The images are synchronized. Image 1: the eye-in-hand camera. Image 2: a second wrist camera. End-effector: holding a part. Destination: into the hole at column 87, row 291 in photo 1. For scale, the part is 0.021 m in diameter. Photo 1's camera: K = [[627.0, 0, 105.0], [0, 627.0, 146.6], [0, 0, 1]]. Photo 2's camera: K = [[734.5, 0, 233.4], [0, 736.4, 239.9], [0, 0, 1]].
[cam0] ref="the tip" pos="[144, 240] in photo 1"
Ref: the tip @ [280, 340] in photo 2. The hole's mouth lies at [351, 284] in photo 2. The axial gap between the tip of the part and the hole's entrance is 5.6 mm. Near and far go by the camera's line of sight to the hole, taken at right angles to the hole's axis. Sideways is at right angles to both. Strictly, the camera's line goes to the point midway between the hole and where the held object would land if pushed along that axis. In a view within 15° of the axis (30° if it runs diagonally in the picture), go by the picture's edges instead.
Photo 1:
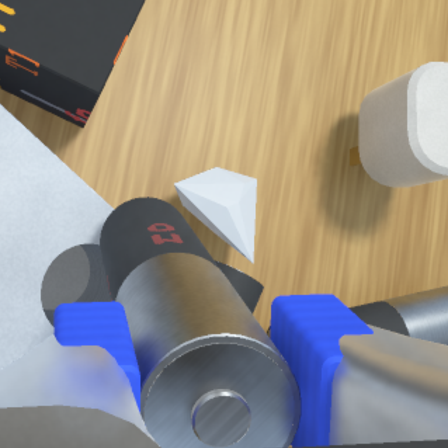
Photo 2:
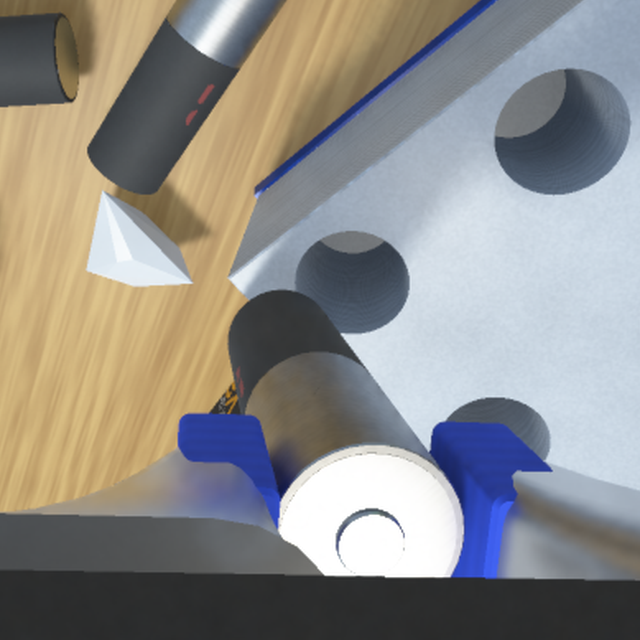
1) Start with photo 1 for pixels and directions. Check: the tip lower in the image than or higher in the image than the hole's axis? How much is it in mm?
15.6 mm higher
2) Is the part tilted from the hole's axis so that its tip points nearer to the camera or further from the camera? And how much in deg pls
6 degrees further
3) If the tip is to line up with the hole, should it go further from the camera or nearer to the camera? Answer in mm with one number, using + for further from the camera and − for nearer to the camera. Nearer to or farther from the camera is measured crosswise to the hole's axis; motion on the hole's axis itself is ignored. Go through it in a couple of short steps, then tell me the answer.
Photo 1: tip at [144, 240], hole at [87, 291]
Photo 2: tip at [280, 340], hole at [351, 284]
Let g be the gap along the axis, d the offset away from photo 1's camera, and s the offset downward in photo 1
s ≈ -15.6 mm
In photo 1 it looks 5.7 mm out along the axis: 0.28 g + 0.94 d + 0.18 s = 5.7
In photo 2 it looks 11.5 mm out along the axis: 0.43 g - 0.44 d - 0.79 s = 11.5
Solving: g = 5.6 mm, d = 7.4 mm
Final answer: -7.4
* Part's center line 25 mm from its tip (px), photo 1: [161, 280]
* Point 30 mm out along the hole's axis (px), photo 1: [126, 314]
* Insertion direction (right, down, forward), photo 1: [-0.27, 0.08, 0.96]
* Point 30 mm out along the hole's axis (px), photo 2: [350, 364]
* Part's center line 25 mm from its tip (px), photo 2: [300, 385]
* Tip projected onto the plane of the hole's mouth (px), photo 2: [282, 327]
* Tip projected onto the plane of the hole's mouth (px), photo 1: [137, 238]
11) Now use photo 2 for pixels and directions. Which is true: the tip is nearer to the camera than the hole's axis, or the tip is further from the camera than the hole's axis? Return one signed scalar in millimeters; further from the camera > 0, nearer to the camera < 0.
11.5
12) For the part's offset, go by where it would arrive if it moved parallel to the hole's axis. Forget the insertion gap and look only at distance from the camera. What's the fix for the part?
Move it toward the camera.
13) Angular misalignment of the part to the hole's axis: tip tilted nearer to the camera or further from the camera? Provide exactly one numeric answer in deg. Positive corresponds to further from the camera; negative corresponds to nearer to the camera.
14
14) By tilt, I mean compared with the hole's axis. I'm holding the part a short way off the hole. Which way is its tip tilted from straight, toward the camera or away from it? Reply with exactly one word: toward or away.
away
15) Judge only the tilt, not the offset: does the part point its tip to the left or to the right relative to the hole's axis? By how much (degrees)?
12 degrees left
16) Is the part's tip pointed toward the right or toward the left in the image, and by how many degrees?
Toward the left, 12°
